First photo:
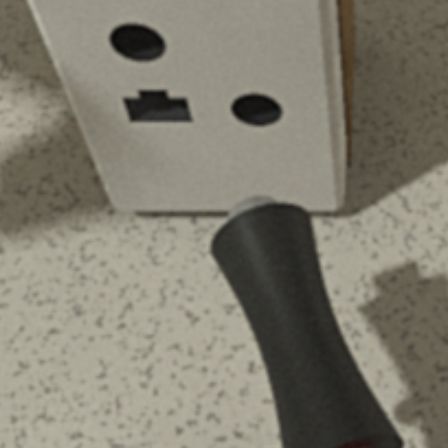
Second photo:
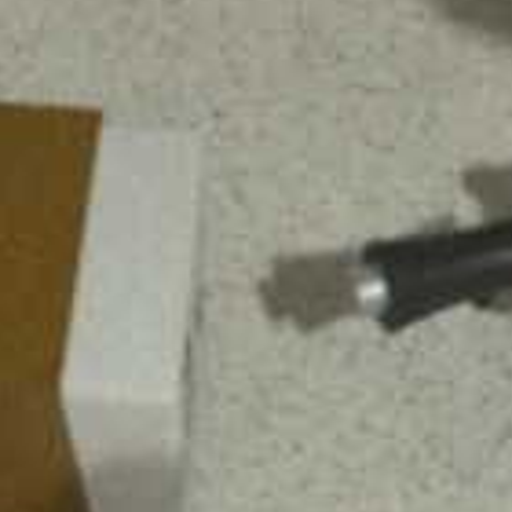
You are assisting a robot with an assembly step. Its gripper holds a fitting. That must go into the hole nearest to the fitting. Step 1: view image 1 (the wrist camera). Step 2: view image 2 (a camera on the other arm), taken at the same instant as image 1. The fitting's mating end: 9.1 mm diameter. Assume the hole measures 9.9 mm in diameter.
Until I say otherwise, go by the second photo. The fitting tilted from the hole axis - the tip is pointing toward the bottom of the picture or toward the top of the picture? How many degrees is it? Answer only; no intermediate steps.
19 degrees down
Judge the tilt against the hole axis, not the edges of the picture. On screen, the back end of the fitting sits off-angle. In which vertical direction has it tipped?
Up
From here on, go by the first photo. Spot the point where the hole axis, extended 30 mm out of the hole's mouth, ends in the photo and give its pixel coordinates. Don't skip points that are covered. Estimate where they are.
[240, 242]
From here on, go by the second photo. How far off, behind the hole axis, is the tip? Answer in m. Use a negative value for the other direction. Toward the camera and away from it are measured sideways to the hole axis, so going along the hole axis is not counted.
-0.0034
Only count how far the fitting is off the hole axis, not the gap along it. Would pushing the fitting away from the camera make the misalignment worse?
No
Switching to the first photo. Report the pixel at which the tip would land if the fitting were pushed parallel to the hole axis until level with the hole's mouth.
[266, 91]
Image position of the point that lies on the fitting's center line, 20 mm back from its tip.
[288, 308]
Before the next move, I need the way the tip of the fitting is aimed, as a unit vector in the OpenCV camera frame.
[-0.37, -0.73, 0.57]
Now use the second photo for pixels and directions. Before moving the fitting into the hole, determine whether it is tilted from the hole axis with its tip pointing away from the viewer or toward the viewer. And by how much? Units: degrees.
11 degrees toward
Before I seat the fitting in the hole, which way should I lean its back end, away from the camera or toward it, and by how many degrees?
Toward the camera, by 11 degrees.
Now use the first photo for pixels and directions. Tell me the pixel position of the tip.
[252, 211]
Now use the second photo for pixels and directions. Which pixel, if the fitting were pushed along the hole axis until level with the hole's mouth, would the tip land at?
[200, 283]
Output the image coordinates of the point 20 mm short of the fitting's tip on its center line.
[454, 268]
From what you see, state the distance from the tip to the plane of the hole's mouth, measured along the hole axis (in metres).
0.0273
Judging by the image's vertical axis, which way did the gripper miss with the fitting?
Up
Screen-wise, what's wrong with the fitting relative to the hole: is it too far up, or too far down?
It's too far up on the screen.
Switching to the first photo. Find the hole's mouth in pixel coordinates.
[256, 110]
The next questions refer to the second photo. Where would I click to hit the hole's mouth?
[199, 310]
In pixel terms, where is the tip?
[350, 295]
